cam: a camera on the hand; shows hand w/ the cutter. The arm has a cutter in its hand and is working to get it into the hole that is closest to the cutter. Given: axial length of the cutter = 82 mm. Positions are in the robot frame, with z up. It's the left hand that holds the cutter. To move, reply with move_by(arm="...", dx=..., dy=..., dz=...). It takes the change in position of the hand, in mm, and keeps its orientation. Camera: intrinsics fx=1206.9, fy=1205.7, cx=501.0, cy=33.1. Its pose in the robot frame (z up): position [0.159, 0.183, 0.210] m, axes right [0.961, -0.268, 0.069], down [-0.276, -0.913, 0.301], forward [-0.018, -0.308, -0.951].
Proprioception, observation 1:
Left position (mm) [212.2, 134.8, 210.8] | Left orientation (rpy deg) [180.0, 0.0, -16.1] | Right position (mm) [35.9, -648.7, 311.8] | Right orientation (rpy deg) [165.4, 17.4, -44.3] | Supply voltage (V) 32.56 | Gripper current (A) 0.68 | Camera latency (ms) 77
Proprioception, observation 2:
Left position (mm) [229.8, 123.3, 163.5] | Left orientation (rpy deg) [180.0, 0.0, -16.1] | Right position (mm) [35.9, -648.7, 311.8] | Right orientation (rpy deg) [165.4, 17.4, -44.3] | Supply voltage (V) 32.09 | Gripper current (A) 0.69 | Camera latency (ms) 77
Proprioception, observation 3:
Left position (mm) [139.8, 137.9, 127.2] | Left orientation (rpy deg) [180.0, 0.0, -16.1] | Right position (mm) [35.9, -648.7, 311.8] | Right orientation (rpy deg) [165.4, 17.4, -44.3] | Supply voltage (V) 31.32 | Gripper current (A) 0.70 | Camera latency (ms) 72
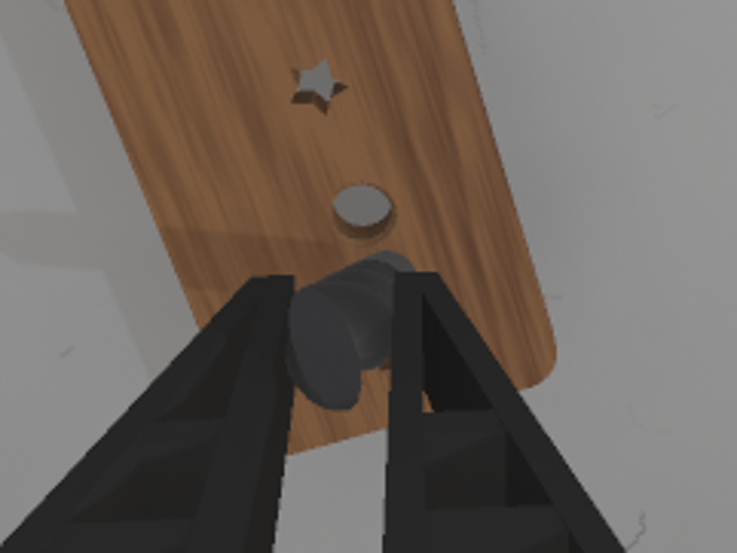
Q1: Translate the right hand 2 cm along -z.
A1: move_by(arm="right", dx=0.0, dy=0.0, dz=-20.0)
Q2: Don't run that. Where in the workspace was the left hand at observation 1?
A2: [212.2, 134.8, 210.8]
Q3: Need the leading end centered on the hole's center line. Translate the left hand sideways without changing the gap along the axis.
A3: move_by(arm="left", dx=-2.6, dy=4.3, dz=0.0)
